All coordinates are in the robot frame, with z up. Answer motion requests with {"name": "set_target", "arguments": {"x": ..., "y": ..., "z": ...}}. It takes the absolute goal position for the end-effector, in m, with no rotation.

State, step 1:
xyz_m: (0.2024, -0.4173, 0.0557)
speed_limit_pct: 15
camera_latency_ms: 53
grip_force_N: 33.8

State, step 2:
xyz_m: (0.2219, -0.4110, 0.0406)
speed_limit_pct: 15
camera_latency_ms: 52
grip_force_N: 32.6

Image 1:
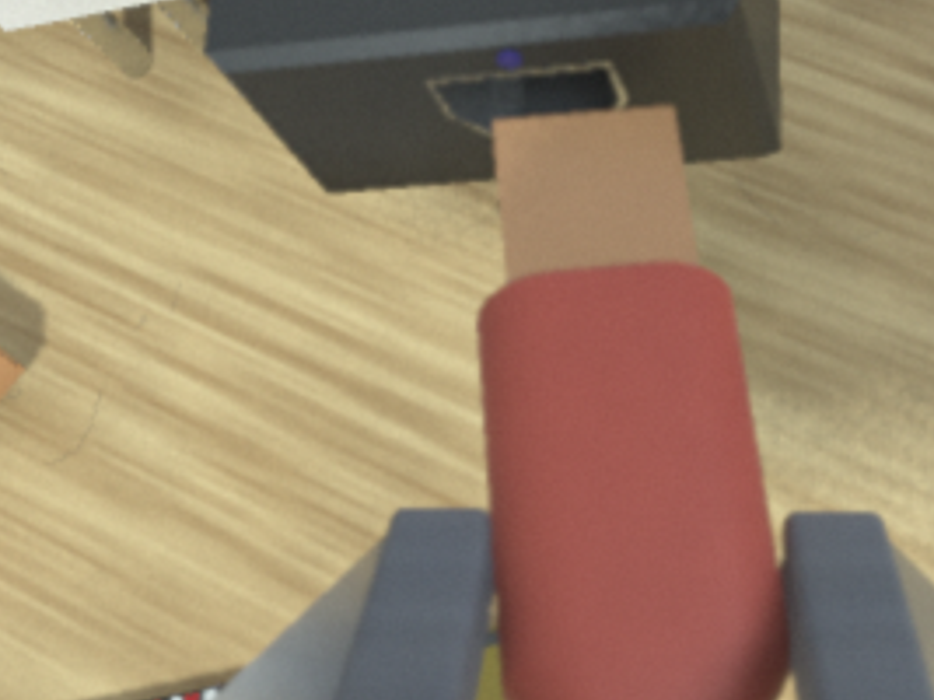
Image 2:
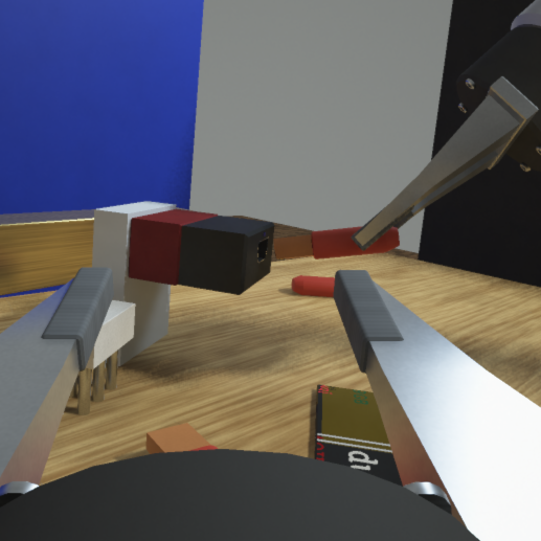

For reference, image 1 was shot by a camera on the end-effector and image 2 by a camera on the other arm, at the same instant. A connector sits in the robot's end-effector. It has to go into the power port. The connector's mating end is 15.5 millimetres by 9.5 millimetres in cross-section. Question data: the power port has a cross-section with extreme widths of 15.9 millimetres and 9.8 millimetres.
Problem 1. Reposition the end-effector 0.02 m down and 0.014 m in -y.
{"name": "set_target", "arguments": {"x": 0.2219, "y": -0.4250, "z": 0.0206}}

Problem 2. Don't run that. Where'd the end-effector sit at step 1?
(0.2024, -0.4173, 0.0557)
